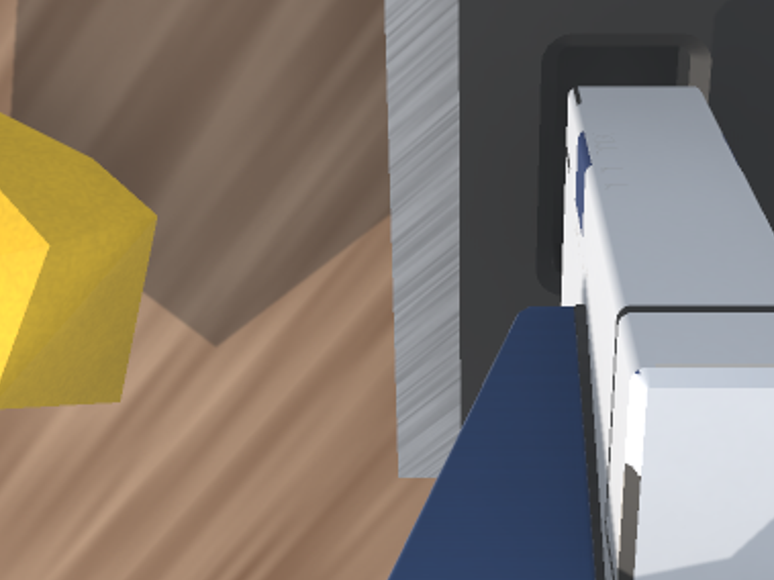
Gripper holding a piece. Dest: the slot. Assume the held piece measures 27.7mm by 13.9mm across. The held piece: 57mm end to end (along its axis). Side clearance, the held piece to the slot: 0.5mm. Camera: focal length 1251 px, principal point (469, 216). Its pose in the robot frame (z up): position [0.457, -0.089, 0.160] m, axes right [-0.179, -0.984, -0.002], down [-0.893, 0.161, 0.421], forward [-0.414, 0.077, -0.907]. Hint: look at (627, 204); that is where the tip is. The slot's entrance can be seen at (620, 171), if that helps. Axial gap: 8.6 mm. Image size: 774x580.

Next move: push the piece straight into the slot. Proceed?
Yes. It's lined up and straight, so guide it straight in.

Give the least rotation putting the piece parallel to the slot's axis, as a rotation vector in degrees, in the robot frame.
[0, 0, 0]

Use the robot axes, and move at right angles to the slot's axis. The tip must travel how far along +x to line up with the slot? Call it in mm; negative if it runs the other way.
0.3
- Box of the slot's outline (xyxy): [552, 51, 694, 281]
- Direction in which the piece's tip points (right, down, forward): [0.00, -0.42, 0.91]
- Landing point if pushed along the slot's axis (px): (619, 173)
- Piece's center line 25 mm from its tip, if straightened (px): (658, 317)
